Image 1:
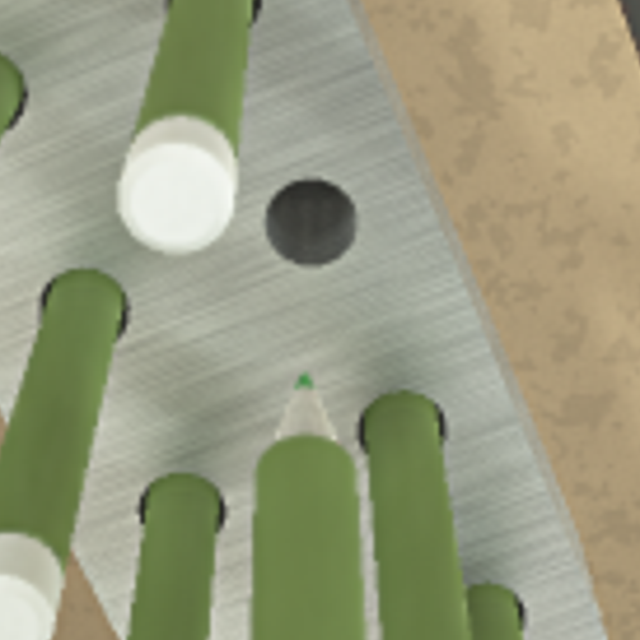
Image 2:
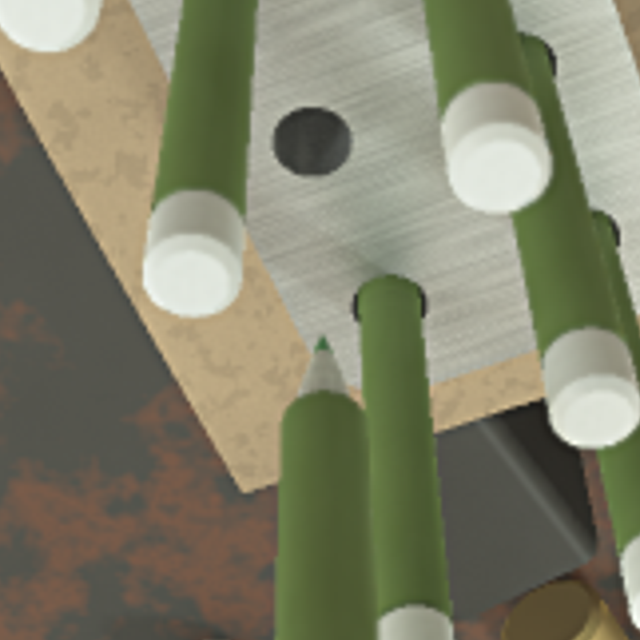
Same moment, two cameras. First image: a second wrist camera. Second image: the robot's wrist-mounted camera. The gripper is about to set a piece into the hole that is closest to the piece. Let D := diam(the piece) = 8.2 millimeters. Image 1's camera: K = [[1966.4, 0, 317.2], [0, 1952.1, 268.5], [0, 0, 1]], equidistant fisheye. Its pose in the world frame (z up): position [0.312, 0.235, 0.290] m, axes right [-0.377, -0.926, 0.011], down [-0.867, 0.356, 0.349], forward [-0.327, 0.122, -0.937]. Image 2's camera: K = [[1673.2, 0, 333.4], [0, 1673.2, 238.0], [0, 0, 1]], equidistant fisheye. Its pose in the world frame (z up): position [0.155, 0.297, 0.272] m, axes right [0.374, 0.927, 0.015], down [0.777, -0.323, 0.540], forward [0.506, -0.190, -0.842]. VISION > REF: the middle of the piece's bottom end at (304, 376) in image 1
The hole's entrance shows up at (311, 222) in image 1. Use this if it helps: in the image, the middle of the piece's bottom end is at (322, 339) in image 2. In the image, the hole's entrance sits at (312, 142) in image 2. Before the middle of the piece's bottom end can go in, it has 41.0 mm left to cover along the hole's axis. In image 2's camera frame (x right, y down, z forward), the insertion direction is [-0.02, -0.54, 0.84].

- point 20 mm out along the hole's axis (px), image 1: (312, 289)
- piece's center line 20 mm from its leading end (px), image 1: (306, 502)
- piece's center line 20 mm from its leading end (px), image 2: (324, 448)
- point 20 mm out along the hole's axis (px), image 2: (313, 229)
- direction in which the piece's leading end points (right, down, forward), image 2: [-0.01, -0.45, 0.89]
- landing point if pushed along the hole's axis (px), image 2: (319, 142)
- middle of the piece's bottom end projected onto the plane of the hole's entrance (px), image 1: (302, 222)
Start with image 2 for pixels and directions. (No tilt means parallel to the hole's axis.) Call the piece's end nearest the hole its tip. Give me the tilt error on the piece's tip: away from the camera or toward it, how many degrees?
Away from the camera, 6°
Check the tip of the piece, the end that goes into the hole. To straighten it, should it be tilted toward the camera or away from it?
Toward the camera
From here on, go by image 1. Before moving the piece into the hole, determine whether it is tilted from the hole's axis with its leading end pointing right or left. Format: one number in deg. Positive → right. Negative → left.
0
